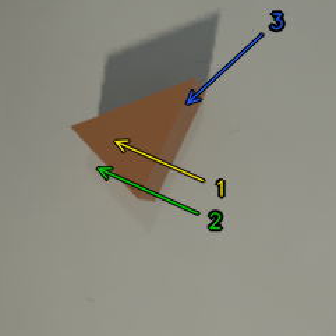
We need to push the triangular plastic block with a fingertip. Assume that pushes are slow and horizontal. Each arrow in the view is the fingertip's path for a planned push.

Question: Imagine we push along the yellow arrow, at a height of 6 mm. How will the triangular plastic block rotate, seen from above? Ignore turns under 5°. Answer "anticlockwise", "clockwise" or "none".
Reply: clockwise
